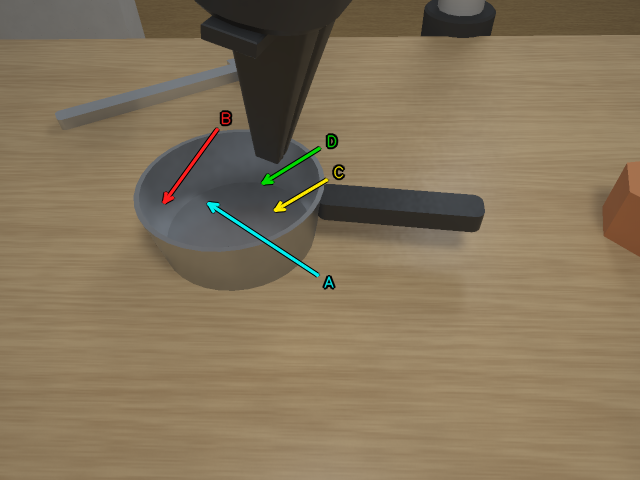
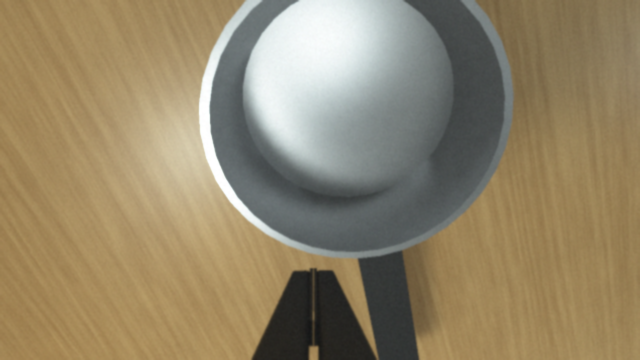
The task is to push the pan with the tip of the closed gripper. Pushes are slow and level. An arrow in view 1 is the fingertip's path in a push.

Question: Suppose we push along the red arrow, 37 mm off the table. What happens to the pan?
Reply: It slides, and turns counterclockwise by about 45° (seen from above).
